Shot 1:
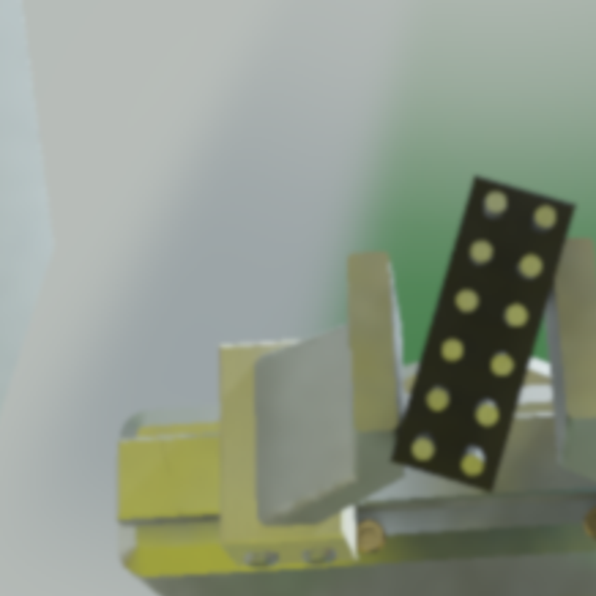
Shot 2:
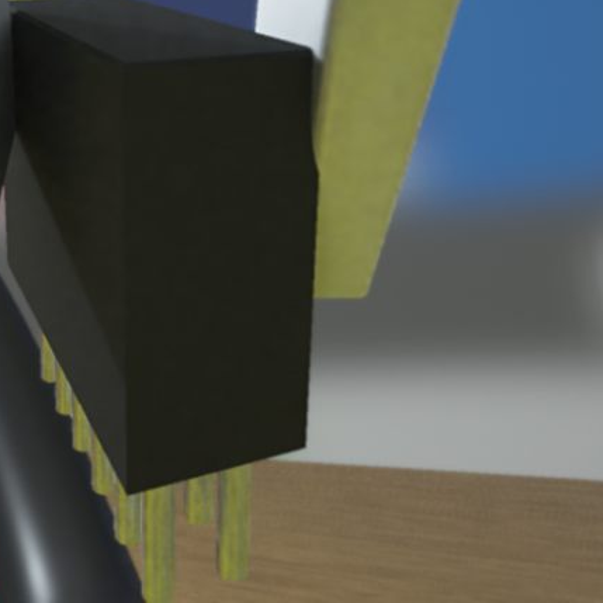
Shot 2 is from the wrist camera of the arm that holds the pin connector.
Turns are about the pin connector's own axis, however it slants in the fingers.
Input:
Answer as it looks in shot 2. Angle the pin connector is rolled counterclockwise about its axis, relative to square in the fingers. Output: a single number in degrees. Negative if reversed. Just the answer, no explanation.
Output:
20.3
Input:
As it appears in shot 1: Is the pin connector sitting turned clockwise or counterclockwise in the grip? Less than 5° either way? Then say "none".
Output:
Clockwise
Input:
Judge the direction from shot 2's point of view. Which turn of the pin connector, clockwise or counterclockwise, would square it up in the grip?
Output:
Clockwise
